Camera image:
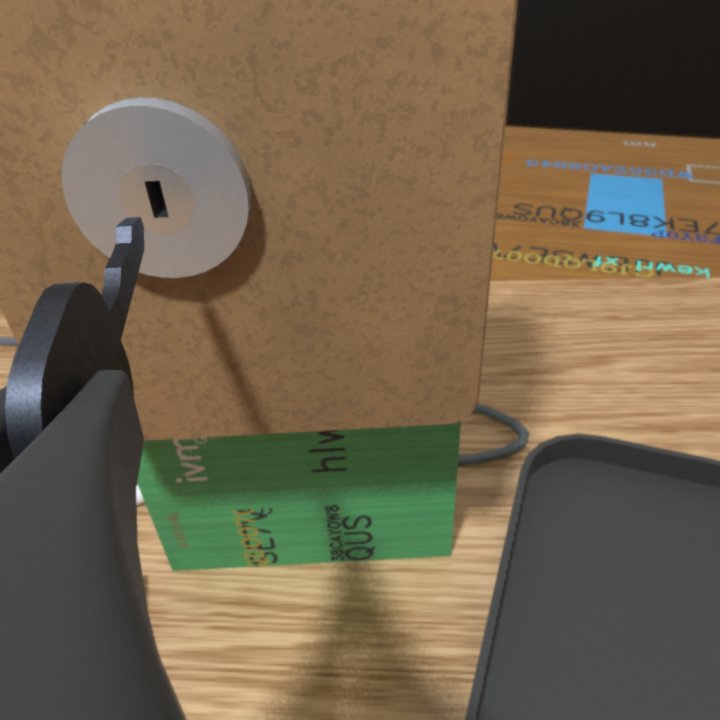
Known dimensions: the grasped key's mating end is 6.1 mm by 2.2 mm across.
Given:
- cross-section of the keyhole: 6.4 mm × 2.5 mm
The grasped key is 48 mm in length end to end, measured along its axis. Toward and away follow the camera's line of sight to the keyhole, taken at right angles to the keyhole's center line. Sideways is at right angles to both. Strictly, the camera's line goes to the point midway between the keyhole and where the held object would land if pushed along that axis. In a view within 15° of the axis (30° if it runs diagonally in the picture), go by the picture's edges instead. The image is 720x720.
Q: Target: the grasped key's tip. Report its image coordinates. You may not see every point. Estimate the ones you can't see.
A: (135, 222)
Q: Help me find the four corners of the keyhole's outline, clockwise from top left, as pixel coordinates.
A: (144, 181), (159, 180), (169, 217), (154, 218)
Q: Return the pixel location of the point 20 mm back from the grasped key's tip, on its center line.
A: (109, 310)
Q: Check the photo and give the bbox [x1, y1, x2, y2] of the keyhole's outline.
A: [144, 180, 169, 218]
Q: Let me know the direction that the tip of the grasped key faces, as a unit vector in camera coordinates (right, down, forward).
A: [-0.08, -0.73, 0.68]
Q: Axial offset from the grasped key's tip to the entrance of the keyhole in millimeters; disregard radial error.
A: 8.2 mm
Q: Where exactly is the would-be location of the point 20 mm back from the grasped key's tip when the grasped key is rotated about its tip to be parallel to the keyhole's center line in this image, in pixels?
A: (96, 292)
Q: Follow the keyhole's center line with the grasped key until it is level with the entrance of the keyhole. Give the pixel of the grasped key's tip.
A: (147, 200)
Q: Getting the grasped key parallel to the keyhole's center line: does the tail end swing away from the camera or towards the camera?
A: Towards
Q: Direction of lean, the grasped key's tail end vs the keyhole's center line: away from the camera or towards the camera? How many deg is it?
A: 5° away
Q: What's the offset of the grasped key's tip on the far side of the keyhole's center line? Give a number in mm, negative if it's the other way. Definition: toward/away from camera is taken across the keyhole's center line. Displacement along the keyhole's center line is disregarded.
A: 0.9
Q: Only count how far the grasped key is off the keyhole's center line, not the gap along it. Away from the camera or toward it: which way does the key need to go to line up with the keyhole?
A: toward
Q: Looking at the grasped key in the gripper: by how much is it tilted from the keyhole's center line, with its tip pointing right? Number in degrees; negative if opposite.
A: -7
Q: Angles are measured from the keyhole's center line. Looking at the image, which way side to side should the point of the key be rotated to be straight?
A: Right
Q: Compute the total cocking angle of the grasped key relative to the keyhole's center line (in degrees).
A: 9
